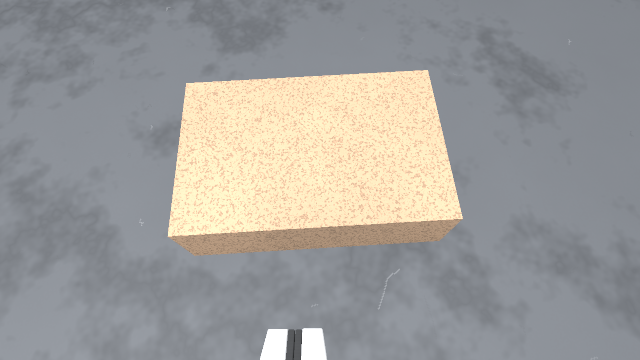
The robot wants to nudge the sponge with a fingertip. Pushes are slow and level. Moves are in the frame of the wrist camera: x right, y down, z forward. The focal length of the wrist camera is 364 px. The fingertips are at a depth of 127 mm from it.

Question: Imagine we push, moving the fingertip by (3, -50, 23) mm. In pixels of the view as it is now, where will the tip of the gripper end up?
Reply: (308, 194)

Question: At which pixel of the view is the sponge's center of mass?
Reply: (312, 161)

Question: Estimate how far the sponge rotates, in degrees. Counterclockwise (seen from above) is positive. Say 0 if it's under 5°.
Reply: 0
